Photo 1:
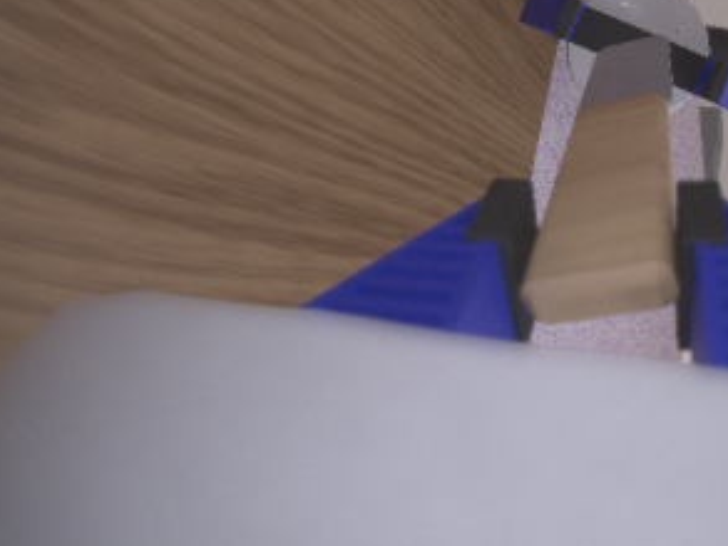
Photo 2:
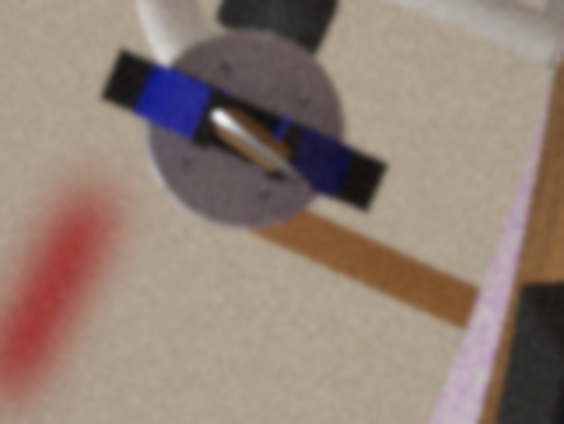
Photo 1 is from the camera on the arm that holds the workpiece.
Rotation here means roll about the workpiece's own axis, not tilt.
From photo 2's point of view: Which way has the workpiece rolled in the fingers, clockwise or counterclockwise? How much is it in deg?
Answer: clockwise, 13 degrees

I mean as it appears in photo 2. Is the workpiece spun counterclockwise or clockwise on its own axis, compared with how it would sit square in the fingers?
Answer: clockwise

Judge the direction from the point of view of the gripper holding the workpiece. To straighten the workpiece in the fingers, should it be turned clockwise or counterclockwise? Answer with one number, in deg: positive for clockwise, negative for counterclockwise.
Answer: 13

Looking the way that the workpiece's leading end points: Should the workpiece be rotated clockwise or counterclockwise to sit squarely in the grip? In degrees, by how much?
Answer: clockwise, 13 degrees
